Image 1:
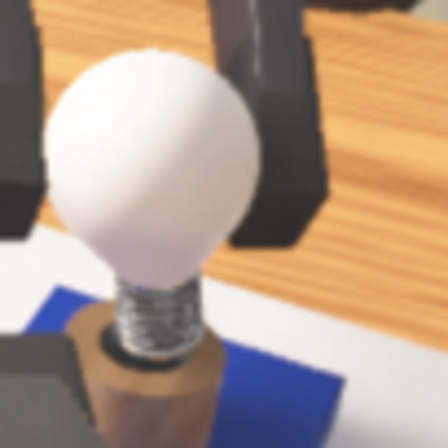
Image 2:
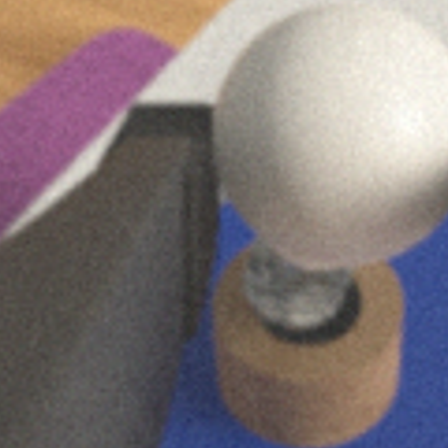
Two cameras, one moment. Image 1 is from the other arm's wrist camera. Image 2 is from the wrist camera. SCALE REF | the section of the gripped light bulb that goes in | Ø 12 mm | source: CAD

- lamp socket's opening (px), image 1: x=144, y=344
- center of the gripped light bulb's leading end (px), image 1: x=161, y=333
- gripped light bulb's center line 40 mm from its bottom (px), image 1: x=144, y=75
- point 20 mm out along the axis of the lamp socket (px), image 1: x=167, y=222
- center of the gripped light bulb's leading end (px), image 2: x=292, y=288
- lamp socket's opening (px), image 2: x=308, y=301
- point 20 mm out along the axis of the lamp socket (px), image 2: x=308, y=191
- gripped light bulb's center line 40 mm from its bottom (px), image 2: x=370, y=53
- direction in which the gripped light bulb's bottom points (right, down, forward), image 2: [-0.22, 0.67, 0.71]
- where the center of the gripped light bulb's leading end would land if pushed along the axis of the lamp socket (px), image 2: x=292, y=299
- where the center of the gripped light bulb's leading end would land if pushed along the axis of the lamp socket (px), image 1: x=158, y=346

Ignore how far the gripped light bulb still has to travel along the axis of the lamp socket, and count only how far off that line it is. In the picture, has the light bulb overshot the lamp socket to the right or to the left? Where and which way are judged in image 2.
It has overshot to the left.

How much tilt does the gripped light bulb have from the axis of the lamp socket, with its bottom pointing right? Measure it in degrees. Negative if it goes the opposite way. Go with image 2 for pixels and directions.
-12

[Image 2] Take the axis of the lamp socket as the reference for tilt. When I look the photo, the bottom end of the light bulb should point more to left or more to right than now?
right

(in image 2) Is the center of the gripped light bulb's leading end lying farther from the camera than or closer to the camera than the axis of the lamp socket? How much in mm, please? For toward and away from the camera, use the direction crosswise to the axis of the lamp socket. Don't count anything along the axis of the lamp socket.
0 mm

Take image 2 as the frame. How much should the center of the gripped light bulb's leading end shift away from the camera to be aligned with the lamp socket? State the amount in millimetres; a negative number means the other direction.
0

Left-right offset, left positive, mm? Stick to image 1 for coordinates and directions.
-2 mm
